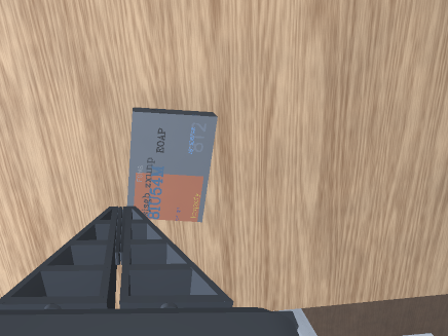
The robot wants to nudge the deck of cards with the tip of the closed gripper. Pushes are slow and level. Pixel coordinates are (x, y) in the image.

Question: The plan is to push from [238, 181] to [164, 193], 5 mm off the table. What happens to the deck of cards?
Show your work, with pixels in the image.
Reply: In the image, it goes mostly left.
The center of mass is at [168, 166].
The push's line passes below the center of mass.
Pushing left, below the center of mass, turns it clockwise.
Answer: It slides, and turns clockwise by about 40° (seen from above).
